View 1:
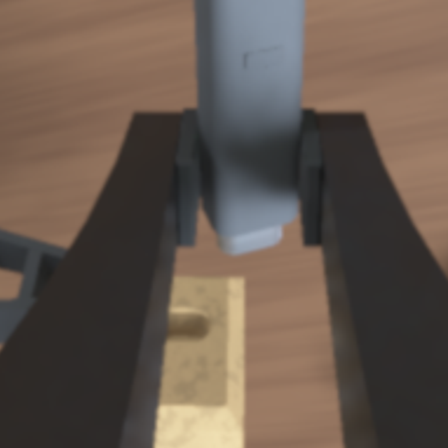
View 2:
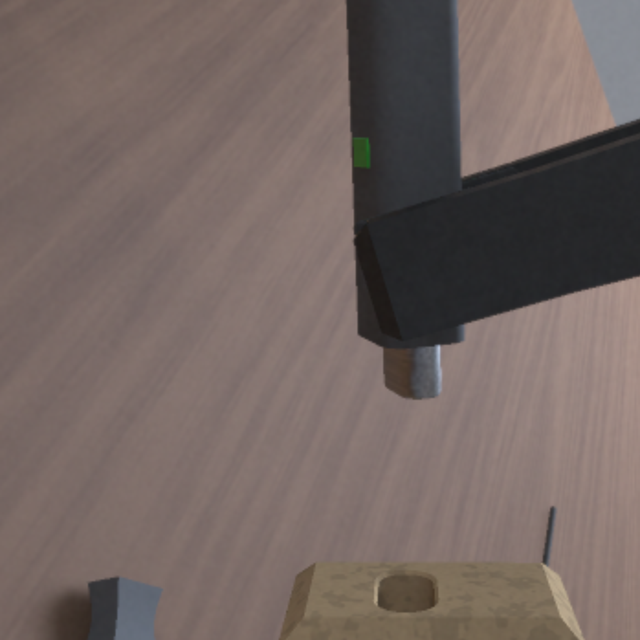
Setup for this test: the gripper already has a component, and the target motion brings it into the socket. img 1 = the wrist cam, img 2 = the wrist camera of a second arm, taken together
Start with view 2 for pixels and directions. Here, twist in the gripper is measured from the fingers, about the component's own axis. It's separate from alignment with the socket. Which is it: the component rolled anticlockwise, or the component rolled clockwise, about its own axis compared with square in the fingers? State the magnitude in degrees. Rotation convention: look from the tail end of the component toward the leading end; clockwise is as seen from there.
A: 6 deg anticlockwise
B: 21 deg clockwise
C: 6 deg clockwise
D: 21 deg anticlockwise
D
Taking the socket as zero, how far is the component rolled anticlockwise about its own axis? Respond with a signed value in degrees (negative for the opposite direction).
21
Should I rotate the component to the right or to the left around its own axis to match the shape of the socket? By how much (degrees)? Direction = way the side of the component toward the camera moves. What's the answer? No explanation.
left, 21 deg
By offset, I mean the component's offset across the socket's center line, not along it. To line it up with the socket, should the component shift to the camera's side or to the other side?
the camera's side
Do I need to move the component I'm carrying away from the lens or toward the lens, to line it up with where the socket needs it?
I need to move it toward the lens.
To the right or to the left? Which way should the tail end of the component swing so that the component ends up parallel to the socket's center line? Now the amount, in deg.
right, 3 deg
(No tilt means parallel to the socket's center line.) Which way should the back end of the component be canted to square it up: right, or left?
It should be canted right.
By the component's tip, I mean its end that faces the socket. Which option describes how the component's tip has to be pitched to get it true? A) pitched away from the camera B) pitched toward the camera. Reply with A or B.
B
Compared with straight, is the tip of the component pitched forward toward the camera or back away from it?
The tip is pitched back away from the camera.
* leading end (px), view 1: [249, 240]
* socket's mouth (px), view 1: [175, 324]
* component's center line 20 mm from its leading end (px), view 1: [249, 128]
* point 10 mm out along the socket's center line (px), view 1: [174, 280]
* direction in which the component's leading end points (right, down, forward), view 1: [0.00, 0.79, 0.62]
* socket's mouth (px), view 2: [406, 590]
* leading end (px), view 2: [412, 390]
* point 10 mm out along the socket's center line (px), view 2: [407, 496]
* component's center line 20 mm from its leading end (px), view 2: [407, 212]
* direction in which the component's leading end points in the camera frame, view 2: [0.02, 0.99, 0.14]
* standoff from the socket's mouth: 19.1 mm
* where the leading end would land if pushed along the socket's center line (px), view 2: [409, 554]
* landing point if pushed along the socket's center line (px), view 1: [244, 328]
